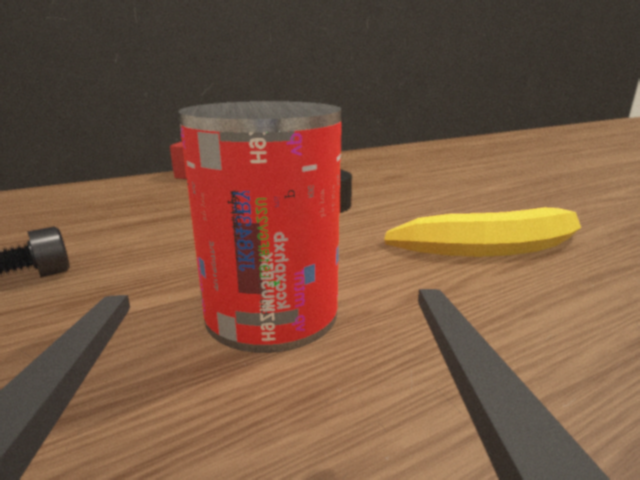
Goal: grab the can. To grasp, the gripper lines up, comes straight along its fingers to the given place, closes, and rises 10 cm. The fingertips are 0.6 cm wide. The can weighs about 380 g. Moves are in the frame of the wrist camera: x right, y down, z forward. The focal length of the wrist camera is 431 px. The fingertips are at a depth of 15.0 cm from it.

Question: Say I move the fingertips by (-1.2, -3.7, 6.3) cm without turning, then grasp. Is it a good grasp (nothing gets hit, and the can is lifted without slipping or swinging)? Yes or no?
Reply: Yes

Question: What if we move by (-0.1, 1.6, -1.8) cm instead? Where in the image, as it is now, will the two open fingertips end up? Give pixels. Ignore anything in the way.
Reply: (98, 363) and (427, 355)

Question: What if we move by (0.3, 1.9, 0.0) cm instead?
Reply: (137, 356) and (426, 348)

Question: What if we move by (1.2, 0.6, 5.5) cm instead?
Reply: (206, 296) and (417, 292)

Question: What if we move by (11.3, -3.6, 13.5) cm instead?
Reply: (391, 217) and (541, 215)

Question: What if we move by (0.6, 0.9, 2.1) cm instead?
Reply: (168, 315) and (420, 310)

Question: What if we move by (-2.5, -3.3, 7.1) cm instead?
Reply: (141, 215) and (337, 213)

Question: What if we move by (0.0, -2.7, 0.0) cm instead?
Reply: (129, 221) and (418, 217)

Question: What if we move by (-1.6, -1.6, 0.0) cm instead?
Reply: (82, 253) and (372, 248)
